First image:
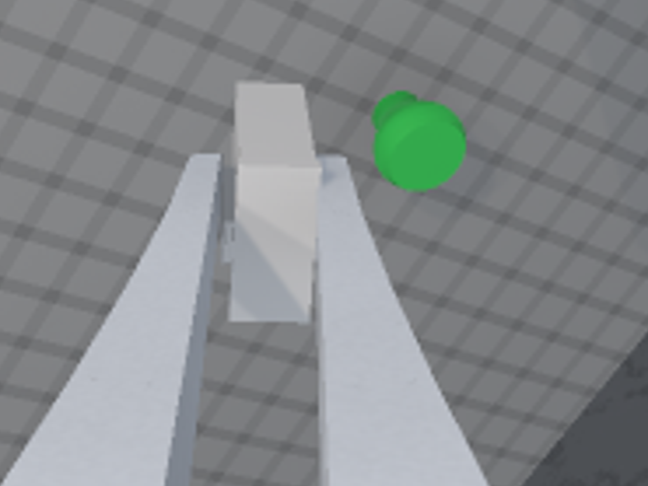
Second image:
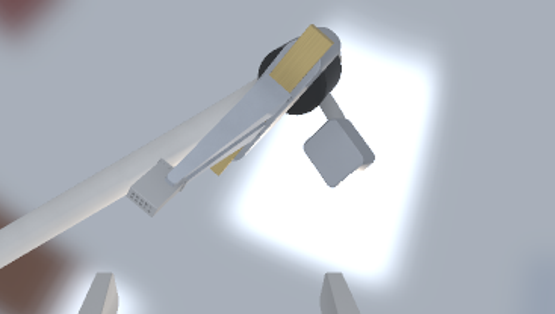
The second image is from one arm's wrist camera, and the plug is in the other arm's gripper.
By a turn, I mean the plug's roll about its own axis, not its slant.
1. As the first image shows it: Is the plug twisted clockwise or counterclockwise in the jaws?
Clockwise
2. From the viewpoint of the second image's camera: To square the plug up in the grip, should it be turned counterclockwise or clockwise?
Clockwise
